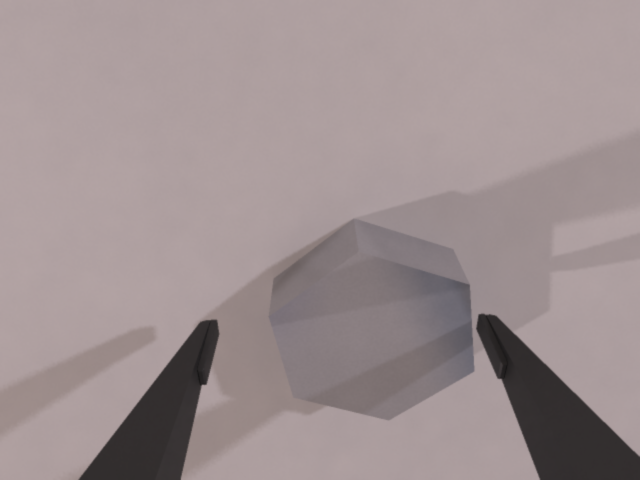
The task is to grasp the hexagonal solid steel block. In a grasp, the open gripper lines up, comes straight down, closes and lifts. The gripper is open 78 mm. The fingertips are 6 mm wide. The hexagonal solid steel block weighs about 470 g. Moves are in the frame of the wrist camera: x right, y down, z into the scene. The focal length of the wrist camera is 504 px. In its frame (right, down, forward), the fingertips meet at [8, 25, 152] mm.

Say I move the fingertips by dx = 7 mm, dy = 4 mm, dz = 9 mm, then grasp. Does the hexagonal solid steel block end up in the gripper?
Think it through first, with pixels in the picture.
Open fingertips: [245, 332] and [489, 327]
Their height above the table: 12 mm
Way in: clear.
The fingers overlap it by 8 mm from their tips.
Width at the pads: 60 mm
Once gripped, the pads press on it about 10° from head-on.
Weight: about 470 g
Center of mass: [372, 324], 1 mm horizontally from the middle of where it's gripped
The pads can hold that.
Answer: Yes.
